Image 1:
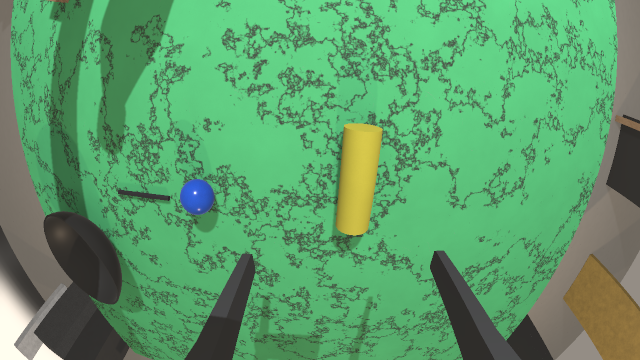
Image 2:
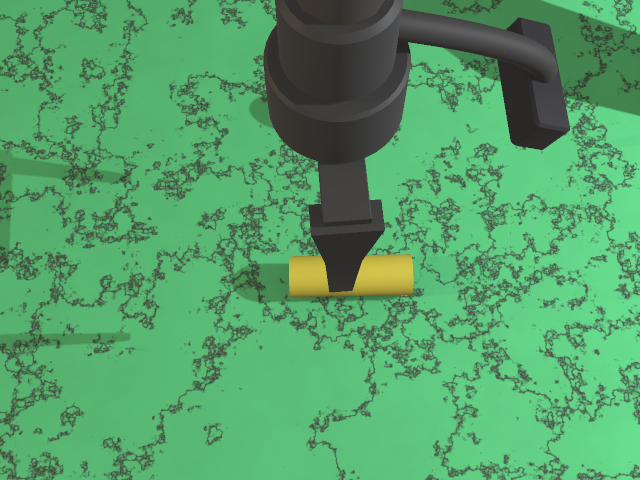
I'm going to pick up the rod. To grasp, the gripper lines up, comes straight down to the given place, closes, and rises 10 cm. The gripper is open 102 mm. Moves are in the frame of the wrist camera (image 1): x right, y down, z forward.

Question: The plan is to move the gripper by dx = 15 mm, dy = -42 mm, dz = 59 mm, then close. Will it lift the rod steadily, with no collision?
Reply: No

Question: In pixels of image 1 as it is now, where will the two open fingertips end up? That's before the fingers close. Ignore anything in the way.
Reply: (290, 184) and (419, 183)

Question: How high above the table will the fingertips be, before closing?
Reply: 26 mm

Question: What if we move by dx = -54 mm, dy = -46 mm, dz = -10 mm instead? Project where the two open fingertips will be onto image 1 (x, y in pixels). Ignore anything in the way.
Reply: (160, 179) and (342, 177)

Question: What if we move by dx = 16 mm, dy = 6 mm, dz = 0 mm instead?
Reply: (282, 272) and (454, 264)

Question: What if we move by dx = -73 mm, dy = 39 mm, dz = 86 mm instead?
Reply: (206, 267) and (310, 273)

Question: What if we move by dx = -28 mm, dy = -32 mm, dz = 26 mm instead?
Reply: (222, 200) and (378, 200)
